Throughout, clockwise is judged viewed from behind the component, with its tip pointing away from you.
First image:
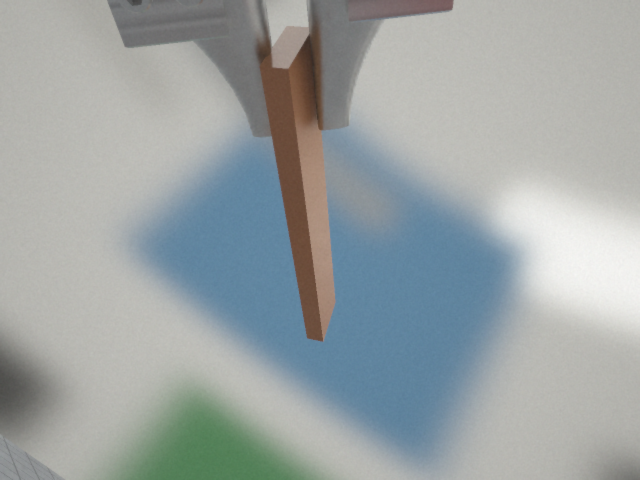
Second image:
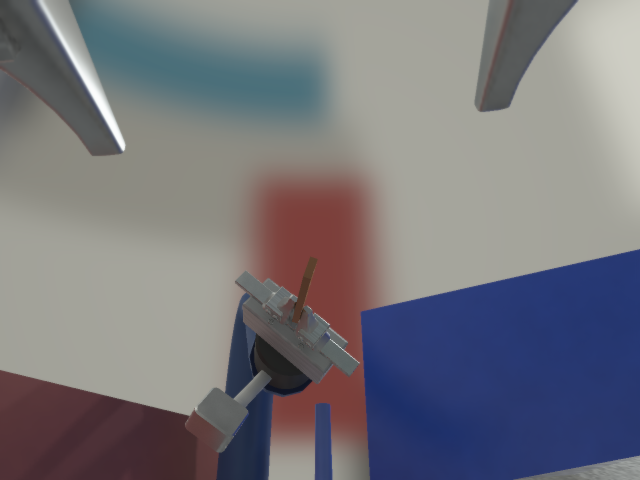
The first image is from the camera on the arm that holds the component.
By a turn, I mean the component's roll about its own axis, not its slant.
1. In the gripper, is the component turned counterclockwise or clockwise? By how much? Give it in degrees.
Clockwise, 21 deg
